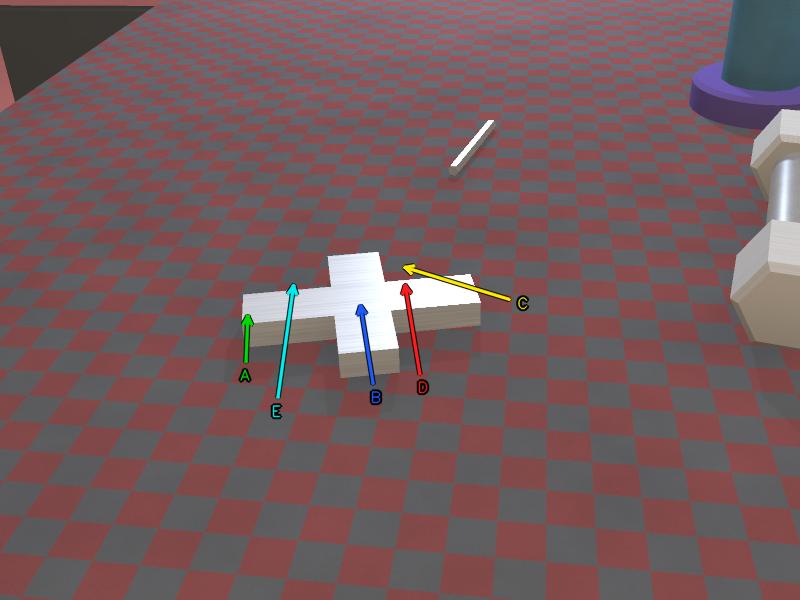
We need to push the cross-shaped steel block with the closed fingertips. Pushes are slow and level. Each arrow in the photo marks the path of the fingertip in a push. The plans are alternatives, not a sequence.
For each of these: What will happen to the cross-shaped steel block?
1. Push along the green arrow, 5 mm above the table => It slides, and turns clockwise by about 25° (seen from above).
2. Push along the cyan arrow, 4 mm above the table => It slides, and turns clockwise by about 50° (seen from above).
